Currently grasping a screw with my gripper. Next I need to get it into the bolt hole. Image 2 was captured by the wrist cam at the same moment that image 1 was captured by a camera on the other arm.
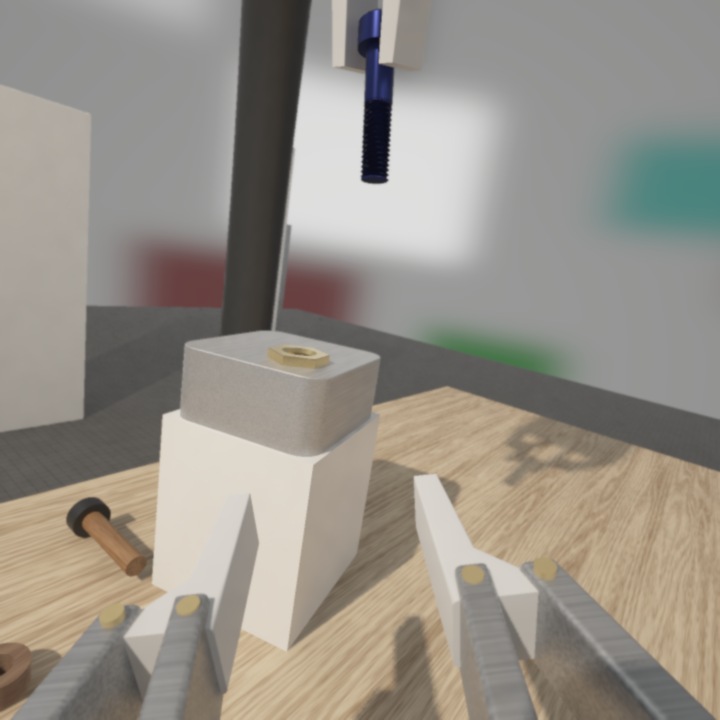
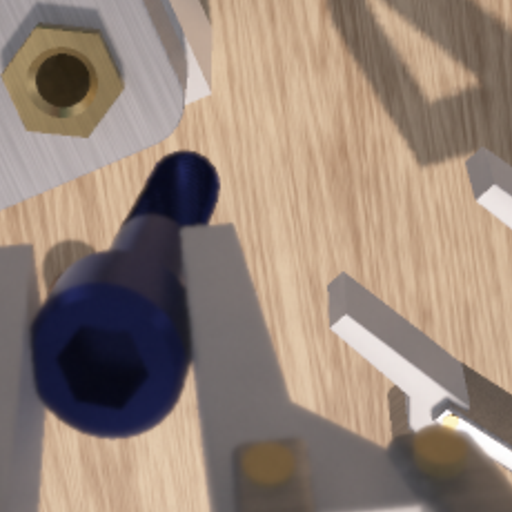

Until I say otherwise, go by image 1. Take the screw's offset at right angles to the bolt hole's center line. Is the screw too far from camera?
No
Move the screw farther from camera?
Yes
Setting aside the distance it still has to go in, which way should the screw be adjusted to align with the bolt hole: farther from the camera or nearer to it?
Farther
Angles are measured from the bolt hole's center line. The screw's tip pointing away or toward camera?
toward
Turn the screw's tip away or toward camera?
away
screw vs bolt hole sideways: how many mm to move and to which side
22.5 mm, left
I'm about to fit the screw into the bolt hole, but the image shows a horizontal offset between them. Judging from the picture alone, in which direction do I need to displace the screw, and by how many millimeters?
Left, 22.5 mm.
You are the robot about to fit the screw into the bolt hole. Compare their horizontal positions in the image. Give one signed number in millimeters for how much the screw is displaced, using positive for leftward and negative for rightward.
-22.5 mm
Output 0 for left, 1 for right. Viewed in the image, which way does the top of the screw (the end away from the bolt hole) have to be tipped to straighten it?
1
